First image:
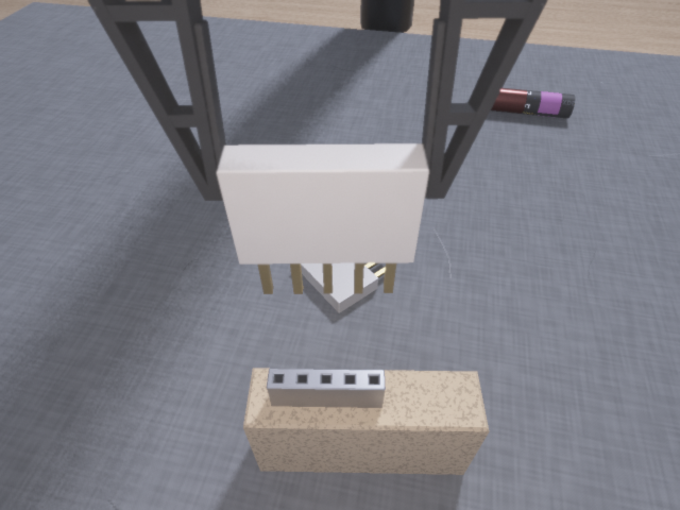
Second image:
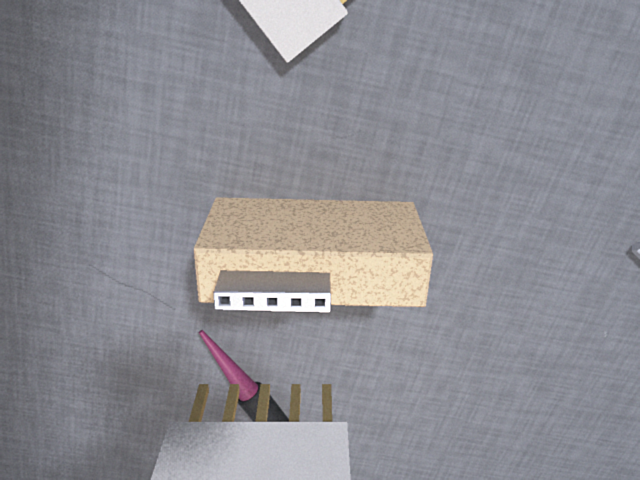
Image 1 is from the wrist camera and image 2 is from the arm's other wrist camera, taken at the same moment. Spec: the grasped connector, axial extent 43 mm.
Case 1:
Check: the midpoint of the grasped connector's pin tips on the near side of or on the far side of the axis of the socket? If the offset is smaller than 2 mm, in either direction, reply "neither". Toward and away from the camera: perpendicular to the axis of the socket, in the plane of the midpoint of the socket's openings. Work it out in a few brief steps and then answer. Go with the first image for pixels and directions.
The first image: leading end at (328, 290), socket at (326, 378)
The second image: leading end at (265, 387), socket at (272, 302)
Let g be the gap along the axis, d the offset away from the first image's camera, and s the offset to the right in the first image
s ≈ 1.9 mm
In the first image it looks 22.8 mm out along the axis: 0.46 g + 0.89 d - 0.01 s = 22.8
In the second image it looks 22.1 mm out along the axis: 0.57 g - 0.81 d - 0.17 s = 22.1
Solving: g = 43.7 mm, d = 3.1 mm
=> far side
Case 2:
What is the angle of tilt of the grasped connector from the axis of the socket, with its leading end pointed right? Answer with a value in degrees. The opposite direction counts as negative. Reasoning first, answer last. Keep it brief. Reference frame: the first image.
Leading end at (328, 290)
30 mm back along its center line: (325, 206)
If it were straight, that would be at (325, 206)
The difference has a component of 0.0 px right
At about 4.54 px/mm, that's 0.0 / 4.54 = 0.0 mm
Its tail end leans asin(0.0 / 30) = 0° that way
=> 0
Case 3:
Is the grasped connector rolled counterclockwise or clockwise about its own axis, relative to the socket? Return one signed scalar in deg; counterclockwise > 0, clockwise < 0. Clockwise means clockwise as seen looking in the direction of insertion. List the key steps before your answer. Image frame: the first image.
Across its leading end, its midline runs from (264, 290) to (392, 289)
Matched to the socket, that would run from (264, 289) to (392, 291)
So it's rolled about 1° counterclockwise
=> 1
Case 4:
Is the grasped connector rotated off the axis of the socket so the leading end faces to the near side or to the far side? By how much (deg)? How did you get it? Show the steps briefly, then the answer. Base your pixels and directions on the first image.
If it were straight, the grasped connector would be seen about 38° from end-on
It's seen about 38° from end-on
Its tail end leans 38 - 38 = 0°
=> 0°
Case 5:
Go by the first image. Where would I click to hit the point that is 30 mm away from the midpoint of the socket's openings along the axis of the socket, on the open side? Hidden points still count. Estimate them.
(323, 328)
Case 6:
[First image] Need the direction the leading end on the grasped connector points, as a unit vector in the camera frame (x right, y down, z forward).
[0.01, 0.67, 0.74]
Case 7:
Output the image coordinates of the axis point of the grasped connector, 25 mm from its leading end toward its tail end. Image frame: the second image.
(255, 467)
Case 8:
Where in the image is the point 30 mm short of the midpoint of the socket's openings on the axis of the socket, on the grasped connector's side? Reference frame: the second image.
(264, 361)
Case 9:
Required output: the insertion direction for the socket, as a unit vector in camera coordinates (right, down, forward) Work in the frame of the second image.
[0.00, -0.46, 0.89]
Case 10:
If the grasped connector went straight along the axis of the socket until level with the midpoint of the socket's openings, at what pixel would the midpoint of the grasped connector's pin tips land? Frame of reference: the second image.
(277, 294)
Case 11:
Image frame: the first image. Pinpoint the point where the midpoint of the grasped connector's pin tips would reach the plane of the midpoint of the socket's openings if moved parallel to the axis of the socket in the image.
(331, 370)
